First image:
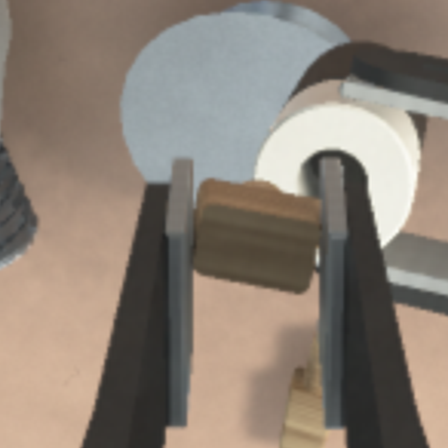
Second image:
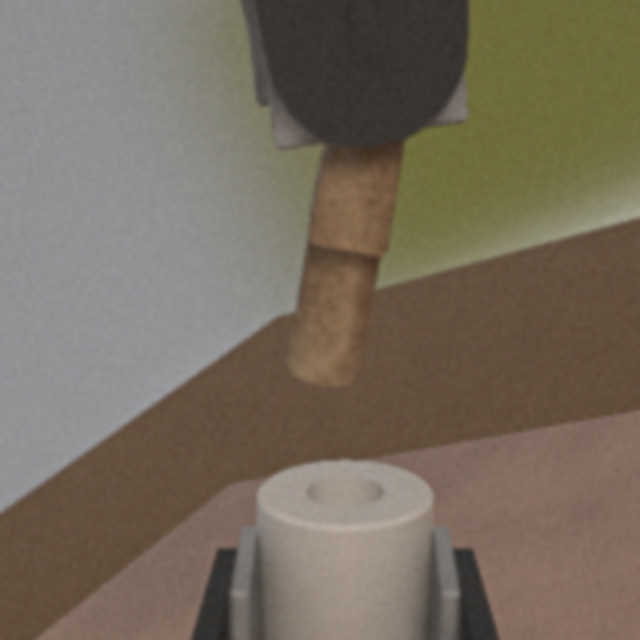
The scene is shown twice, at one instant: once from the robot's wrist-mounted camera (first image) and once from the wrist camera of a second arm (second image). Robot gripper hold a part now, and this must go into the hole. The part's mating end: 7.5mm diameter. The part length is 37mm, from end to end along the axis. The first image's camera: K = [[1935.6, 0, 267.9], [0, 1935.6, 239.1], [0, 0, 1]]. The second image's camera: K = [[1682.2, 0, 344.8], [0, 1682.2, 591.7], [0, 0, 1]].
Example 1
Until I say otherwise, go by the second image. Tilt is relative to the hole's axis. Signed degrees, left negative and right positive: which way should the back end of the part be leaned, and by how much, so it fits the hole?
-10°

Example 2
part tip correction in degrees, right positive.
10

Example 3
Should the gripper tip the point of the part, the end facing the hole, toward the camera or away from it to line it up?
Toward the camera

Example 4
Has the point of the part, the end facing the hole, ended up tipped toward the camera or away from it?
Away from it

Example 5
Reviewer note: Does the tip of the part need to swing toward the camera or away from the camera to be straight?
The tip needs to swing 5° toward the camera.

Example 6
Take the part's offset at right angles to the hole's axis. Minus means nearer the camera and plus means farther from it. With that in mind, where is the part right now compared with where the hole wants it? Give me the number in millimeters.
+6.8 mm

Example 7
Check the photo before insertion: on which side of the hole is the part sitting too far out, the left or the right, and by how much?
The left, 2.3 mm

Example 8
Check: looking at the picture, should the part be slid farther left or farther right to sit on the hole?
Farther right
